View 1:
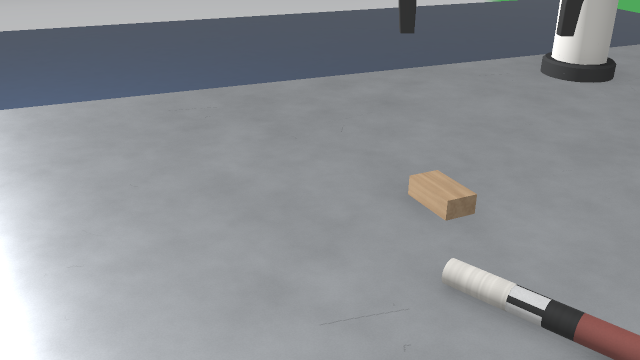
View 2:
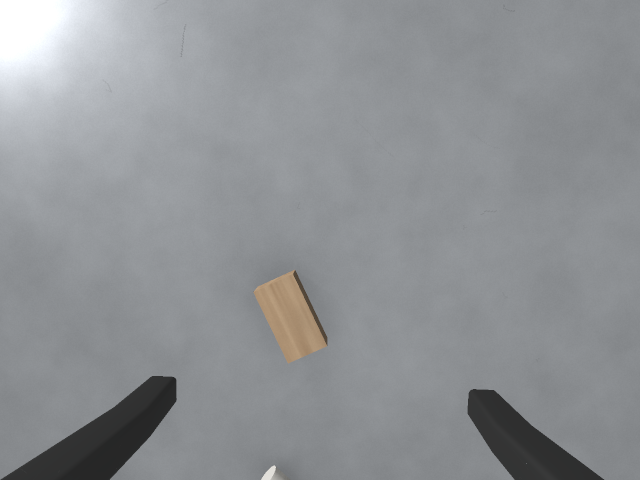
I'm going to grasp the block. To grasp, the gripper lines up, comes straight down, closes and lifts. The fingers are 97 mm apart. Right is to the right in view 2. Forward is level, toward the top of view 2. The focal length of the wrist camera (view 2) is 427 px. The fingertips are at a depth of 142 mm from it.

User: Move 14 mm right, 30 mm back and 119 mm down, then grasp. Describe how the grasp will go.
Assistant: A finger catches its edge, and pushes it aside.
